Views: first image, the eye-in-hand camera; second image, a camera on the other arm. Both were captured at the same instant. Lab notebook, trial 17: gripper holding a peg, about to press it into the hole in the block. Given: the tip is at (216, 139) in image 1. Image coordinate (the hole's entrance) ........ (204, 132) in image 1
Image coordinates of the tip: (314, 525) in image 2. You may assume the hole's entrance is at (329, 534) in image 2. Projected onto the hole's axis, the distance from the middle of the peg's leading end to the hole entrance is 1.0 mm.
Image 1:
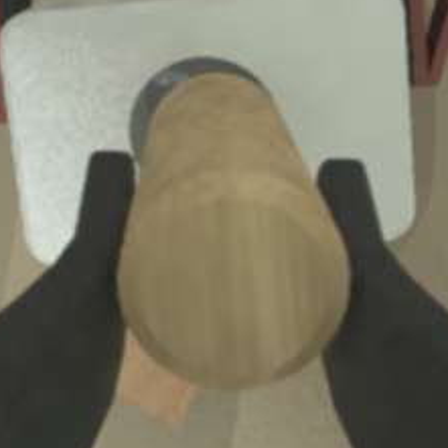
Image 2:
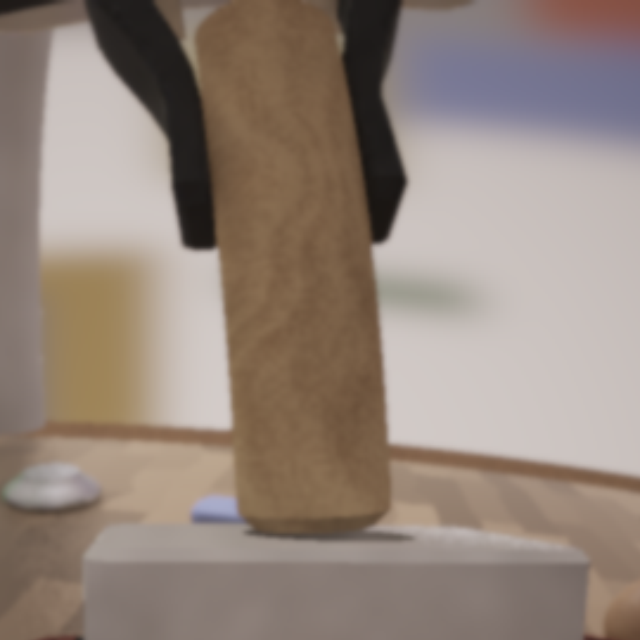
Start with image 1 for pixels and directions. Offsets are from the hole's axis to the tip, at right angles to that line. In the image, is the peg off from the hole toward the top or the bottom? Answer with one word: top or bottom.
bottom
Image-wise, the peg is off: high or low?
Low
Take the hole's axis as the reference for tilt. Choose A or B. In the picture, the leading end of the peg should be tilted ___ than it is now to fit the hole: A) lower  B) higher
B
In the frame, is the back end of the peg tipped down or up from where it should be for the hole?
up
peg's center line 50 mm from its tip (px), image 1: (227, 226)
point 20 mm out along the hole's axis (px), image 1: (196, 167)
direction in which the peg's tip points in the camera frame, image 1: [0.00, -0.21, 0.98]
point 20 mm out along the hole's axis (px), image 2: (329, 374)
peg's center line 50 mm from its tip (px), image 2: (282, 147)
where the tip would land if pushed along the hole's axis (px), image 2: (314, 533)
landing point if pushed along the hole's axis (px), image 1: (217, 138)
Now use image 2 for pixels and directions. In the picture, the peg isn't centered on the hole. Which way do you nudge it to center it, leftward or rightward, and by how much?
Rightward, 1.9 mm
